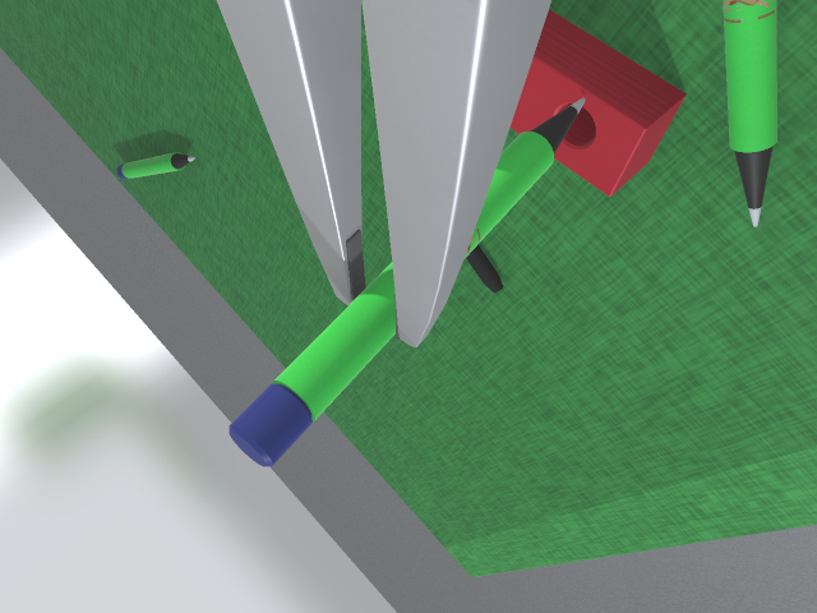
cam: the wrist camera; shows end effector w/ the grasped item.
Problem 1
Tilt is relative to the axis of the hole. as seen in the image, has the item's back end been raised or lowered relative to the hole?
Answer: it's been lowered.
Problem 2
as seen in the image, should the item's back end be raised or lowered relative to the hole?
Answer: it should be raised.
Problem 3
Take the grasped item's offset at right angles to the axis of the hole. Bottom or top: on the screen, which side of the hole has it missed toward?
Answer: top
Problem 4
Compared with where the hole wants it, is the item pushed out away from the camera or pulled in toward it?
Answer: Pulled in
